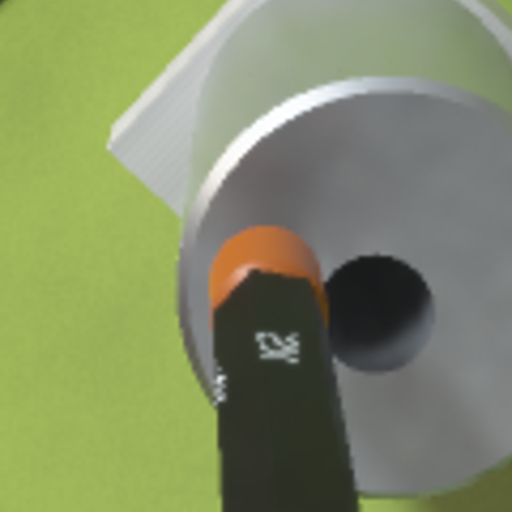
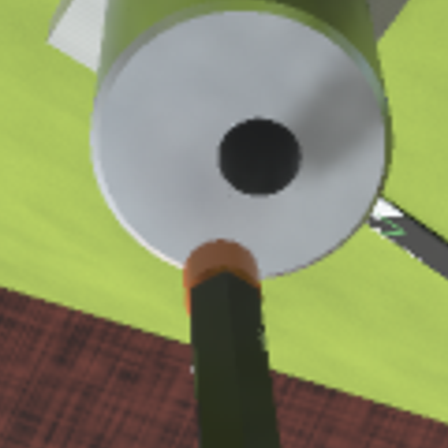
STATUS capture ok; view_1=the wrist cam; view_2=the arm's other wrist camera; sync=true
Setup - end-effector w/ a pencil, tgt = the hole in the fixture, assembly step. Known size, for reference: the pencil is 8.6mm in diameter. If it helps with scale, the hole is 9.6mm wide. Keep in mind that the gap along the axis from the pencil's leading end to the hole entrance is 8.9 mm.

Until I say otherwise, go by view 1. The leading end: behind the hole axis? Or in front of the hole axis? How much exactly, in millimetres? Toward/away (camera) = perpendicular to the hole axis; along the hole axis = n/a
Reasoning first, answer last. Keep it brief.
View 1: leading end at (265, 276), hole at (375, 314)
View 2: leading end at (220, 270), hole at (259, 157)
Let g be the gap along the axis, d the offset away from view 1's camera, and s the offset to the right in view 1
s ≈ -8.4 mm
In view 1 it looks -3.9 mm out along the axis: 0.34 g + 0.94 d + 0.07 s = -3.9
In view 2 it looks 12.4 mm out along the axis: 0.42 g - 0.18 d - 0.89 s = 12.4
Solving: g = 8.8 mm, d = -6.7 mm
Answer: 6.7 mm in front
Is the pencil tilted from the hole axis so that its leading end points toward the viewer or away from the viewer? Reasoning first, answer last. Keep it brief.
Leading end at (265, 276)
30 mm back along its center line: (286, 461)
If it were straight, that would be at (266, 439)
The difference has a component of 24.2 px away from the viewer
At about 16.03 px/mm, that's 24.2 / 16.03 = 1.5 mm
Its tail end leans asin(1.5 / 30) = 3° that way, so its leading end points toward the viewer
Answer: Toward
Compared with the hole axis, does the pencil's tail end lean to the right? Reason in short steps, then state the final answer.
Leading end at (265, 276)
30 mm back along its center line: (286, 461)
If it were straight, that would be at (266, 439)
The difference has a component of 17.6 px to the right
At about 16.14 px/mm, that's 17.6 / 16.14 = 1.1 mm
Its tail end leans asin(1.1 / 30) = 2° that way, so its leading end points to the left
Answer: Yes
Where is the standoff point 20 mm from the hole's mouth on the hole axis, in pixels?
(391, 413)
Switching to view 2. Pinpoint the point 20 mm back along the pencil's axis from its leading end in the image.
(229, 353)
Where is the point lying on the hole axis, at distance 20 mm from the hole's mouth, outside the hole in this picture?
(263, 238)
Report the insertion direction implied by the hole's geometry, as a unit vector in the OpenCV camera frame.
[-0.07, -0.59, 0.81]
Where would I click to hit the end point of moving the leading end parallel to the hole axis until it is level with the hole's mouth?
(220, 234)
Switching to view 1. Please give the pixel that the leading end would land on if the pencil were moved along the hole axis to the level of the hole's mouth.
(264, 239)
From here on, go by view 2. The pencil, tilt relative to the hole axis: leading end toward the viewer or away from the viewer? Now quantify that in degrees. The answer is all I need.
3 degrees away
